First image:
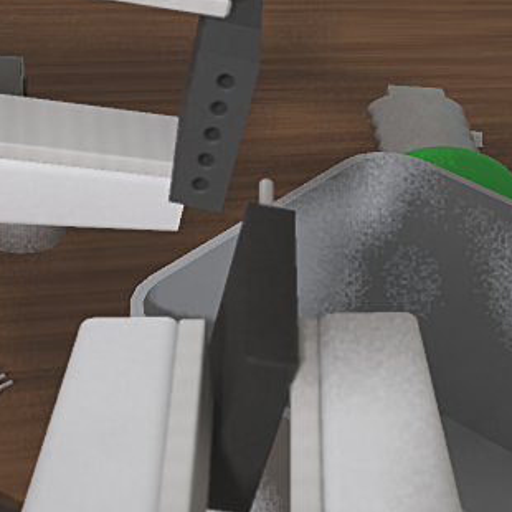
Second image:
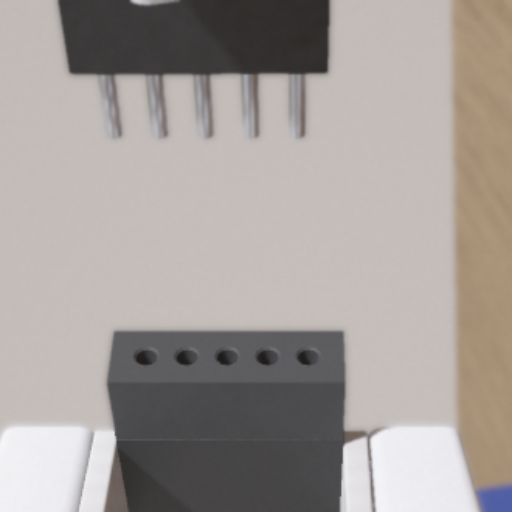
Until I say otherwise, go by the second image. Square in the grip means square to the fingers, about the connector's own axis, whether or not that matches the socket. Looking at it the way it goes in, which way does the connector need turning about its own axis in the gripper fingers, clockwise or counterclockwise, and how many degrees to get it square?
15.4° counterclockwise
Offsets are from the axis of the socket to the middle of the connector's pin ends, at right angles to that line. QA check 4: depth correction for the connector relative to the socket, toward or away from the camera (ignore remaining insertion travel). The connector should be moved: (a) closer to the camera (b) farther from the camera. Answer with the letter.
a
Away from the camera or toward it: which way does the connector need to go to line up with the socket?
toward
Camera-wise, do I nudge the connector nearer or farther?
nearer
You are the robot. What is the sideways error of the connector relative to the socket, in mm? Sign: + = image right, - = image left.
-1 mm
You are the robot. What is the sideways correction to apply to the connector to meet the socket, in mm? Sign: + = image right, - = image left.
+1 mm
